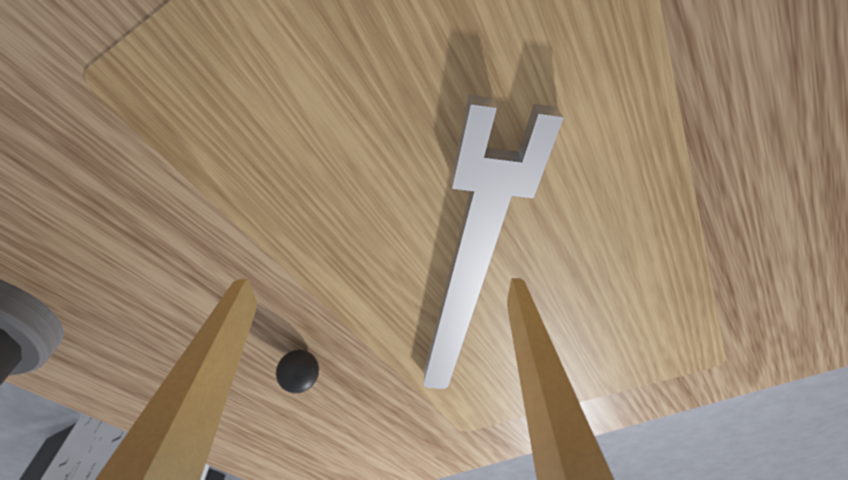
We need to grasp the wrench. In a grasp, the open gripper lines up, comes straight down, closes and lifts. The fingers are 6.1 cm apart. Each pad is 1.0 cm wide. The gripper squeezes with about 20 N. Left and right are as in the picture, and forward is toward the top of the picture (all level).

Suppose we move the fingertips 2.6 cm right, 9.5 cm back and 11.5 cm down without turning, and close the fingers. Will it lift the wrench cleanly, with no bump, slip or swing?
Yes.
